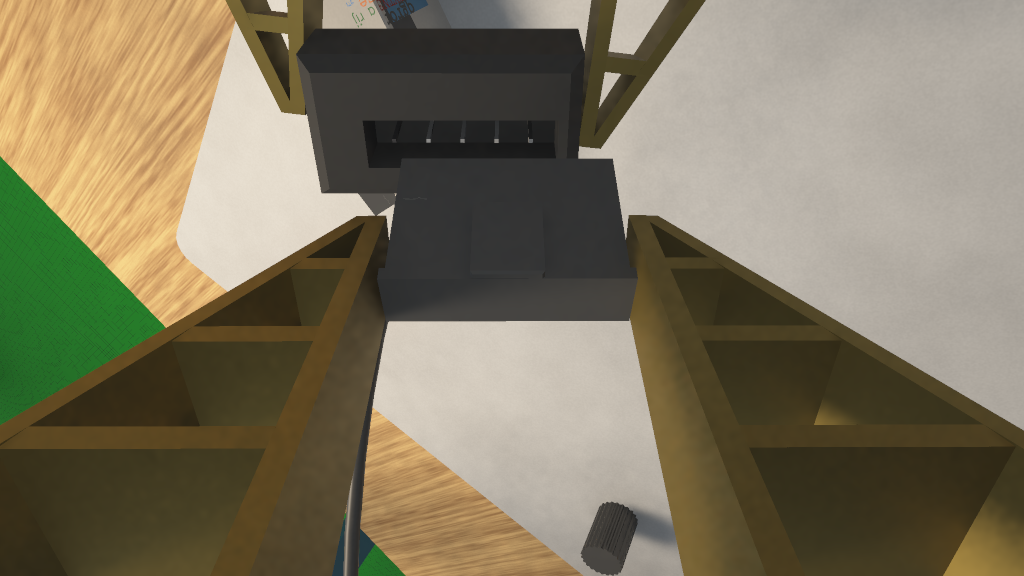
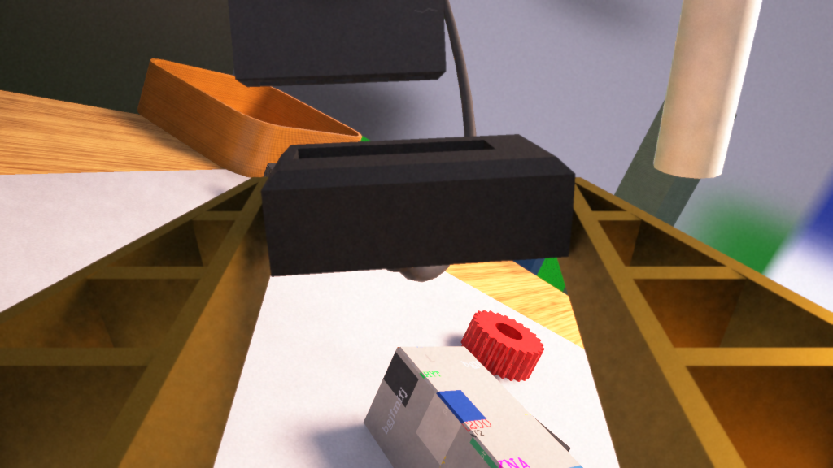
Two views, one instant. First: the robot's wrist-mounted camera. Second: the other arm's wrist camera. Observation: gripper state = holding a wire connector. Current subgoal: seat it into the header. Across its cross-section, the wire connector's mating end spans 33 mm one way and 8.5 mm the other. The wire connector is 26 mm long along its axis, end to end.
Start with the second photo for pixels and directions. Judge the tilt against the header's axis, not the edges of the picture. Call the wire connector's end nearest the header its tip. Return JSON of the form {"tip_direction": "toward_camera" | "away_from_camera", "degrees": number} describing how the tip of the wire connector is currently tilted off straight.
{"tip_direction": "toward_camera", "degrees": 12}
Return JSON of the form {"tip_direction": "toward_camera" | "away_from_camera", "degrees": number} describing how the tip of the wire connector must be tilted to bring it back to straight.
{"tip_direction": "away_from_camera", "degrees": 12}
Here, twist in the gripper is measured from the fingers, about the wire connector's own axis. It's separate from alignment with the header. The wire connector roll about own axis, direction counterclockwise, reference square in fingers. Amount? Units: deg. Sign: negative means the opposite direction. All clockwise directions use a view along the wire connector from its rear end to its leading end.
0
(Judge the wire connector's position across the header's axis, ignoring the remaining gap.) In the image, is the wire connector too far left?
Yes
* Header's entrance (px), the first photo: [462, 144]
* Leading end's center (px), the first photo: [507, 178]
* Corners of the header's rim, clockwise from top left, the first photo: [362, 120], [559, 120], [557, 167], [368, 168]
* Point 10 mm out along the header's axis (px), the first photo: [458, 171]
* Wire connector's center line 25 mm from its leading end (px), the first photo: [507, 296]
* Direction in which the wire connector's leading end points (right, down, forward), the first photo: [-0.01, -0.75, 0.66]
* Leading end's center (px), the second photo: [343, 80]
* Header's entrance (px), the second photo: [394, 148]
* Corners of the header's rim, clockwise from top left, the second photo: [297, 148], [484, 139], [495, 149], [292, 159]
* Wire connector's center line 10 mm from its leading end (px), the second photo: [339, 17]
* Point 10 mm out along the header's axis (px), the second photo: [391, 89]
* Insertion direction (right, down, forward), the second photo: [0.03, 0.94, 0.33]
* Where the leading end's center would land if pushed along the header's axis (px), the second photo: [348, 150]
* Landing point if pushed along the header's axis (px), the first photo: [507, 146]
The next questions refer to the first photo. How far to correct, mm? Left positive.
8 mm
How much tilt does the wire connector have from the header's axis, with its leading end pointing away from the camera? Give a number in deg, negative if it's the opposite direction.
-12
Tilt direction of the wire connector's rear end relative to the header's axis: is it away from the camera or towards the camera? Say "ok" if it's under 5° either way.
Away
